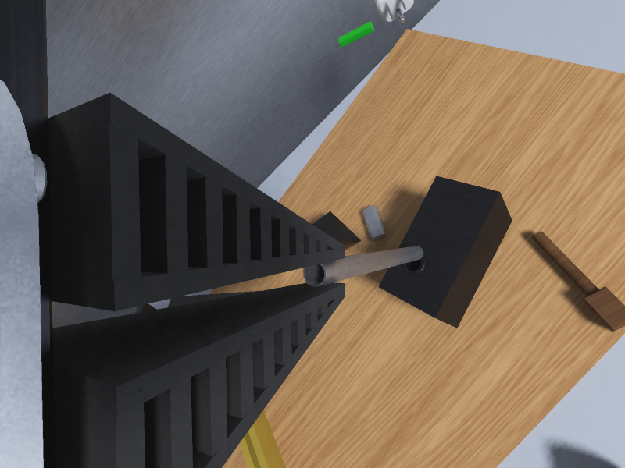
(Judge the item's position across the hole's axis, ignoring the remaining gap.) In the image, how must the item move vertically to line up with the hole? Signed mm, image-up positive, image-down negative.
-2.2 mm
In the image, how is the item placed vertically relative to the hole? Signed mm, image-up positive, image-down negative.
+2.2 mm
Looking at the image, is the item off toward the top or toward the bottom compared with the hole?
It's off toward the top of the image.
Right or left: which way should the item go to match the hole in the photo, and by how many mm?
Left, 5.7 mm
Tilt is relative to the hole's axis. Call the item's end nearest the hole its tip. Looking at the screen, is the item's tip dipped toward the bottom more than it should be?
No
